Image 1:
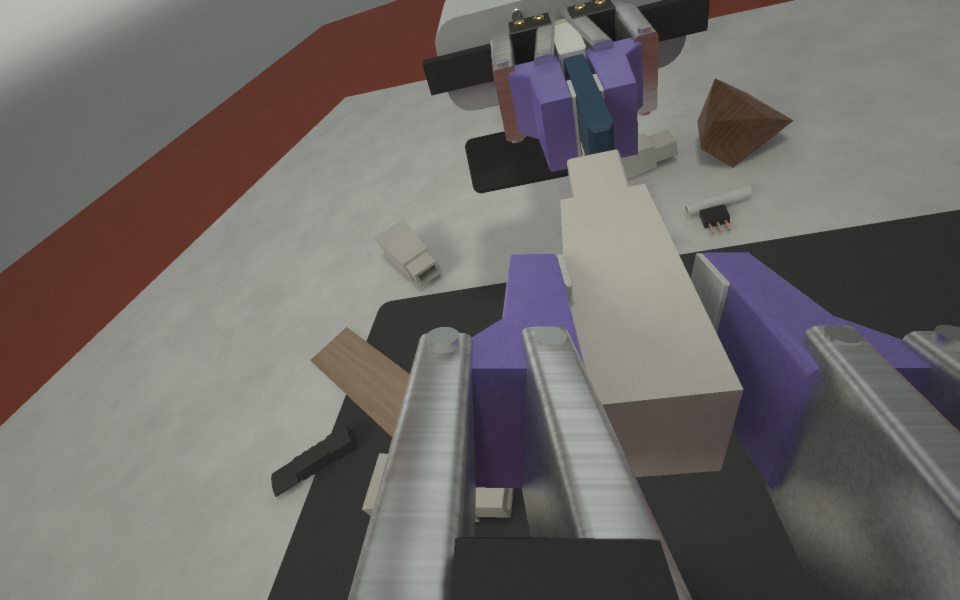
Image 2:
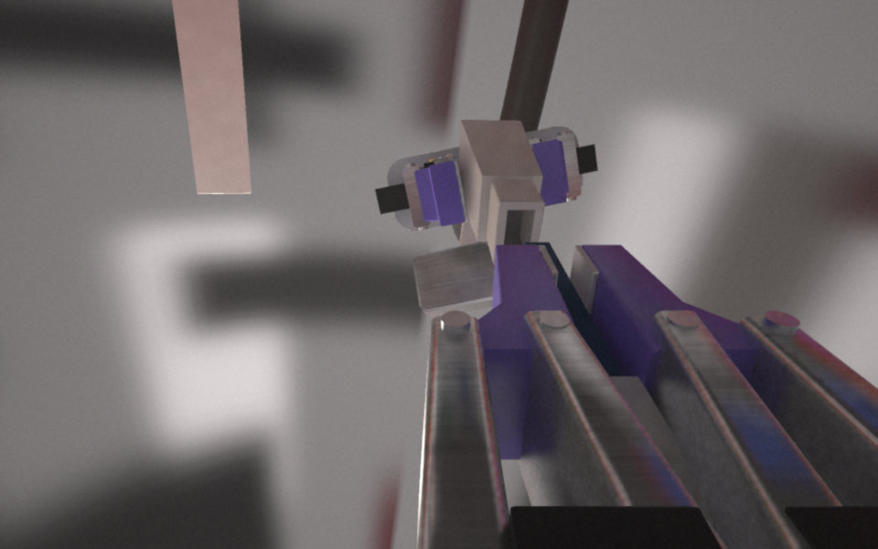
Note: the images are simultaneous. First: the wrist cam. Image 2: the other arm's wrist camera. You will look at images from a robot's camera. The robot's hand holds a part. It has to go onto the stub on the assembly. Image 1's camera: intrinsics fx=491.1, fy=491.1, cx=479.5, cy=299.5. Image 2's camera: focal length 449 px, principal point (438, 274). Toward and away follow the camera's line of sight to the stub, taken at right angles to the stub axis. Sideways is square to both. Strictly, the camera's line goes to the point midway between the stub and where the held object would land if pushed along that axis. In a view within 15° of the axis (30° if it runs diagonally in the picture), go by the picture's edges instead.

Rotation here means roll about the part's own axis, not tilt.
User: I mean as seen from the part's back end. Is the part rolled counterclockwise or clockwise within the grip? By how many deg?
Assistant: Counterclockwise, 13 deg
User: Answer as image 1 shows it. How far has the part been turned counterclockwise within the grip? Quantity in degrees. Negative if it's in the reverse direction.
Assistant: 13
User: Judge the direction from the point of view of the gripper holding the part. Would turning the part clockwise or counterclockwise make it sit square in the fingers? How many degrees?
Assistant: Clockwise, 13 deg
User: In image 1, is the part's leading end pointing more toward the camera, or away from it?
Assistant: Away
